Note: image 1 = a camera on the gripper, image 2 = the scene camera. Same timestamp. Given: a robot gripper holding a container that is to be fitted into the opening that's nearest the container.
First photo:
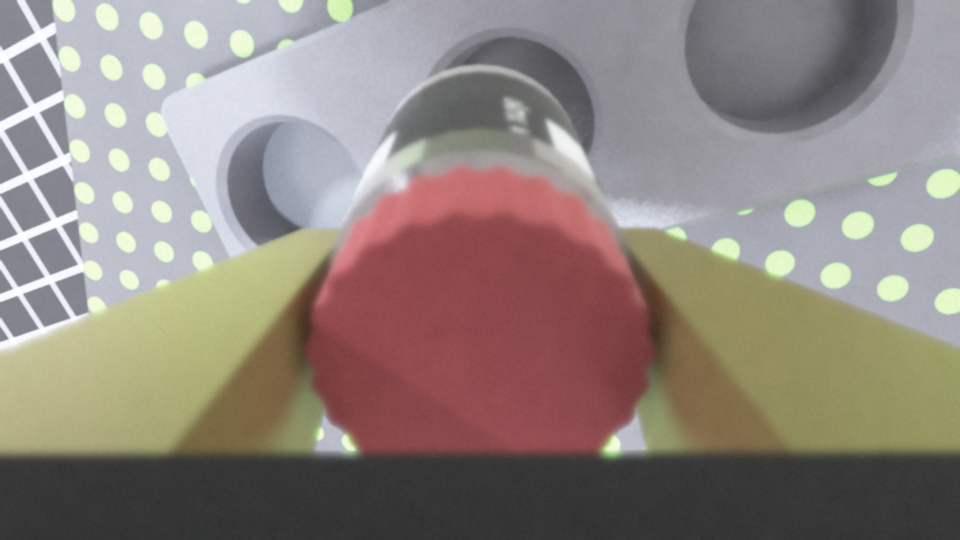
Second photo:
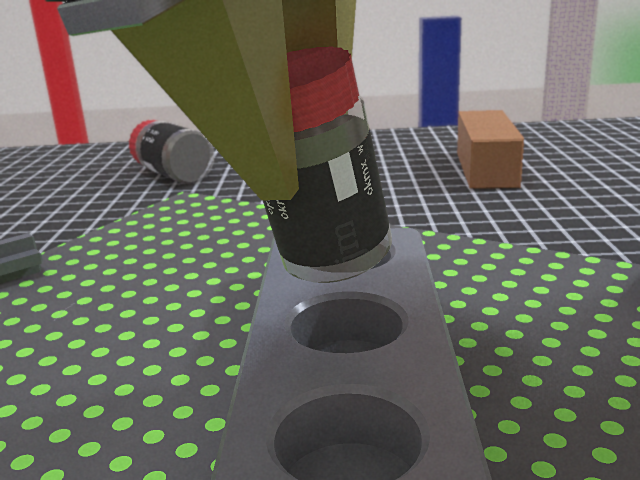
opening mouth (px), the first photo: (507, 128)

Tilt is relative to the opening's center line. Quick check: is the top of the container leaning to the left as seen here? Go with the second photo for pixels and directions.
Yes.

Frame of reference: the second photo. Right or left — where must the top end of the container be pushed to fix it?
It must be pushed to the right.
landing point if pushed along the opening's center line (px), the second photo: (340, 317)

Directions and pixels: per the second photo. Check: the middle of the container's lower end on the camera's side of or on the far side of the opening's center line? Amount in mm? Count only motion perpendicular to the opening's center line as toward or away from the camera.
far side, 2 mm

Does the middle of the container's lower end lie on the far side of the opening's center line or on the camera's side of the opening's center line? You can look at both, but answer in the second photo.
far side
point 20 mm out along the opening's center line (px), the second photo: (344, 267)
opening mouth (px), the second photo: (346, 319)
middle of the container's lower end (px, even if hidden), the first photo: (479, 163)

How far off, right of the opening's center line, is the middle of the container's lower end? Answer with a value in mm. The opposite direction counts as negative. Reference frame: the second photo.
-2
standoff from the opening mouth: 25 mm
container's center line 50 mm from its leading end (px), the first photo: (480, 300)
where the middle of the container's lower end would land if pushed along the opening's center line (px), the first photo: (503, 139)

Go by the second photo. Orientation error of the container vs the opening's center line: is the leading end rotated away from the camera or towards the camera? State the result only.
away

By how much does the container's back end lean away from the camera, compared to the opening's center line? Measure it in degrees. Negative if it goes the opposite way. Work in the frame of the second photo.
-9
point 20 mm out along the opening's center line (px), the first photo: (489, 146)
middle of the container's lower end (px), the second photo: (337, 252)
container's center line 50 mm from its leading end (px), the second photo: (301, 113)
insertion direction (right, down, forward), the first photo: [0.21, -0.38, 0.90]
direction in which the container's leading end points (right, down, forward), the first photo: [0.00, -0.48, 0.88]
